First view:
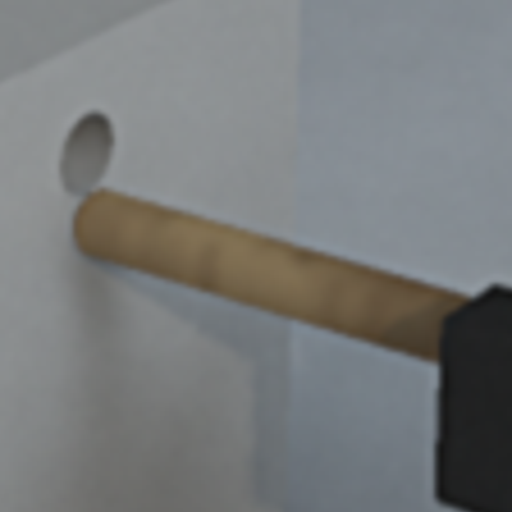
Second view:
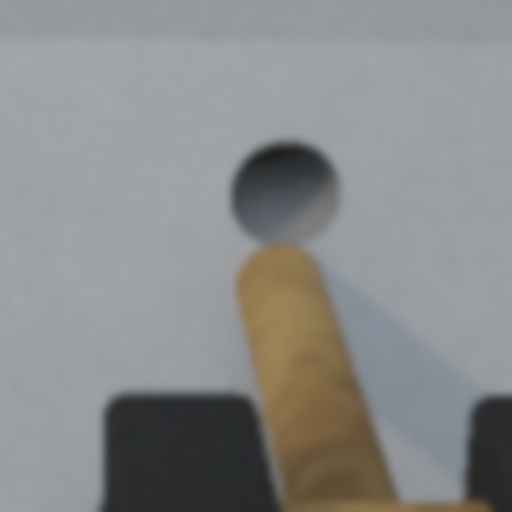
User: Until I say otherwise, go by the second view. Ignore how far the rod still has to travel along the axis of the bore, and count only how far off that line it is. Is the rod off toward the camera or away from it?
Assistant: away

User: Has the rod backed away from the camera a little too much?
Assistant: Yes

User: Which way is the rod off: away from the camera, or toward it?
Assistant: away

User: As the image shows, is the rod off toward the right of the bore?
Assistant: No
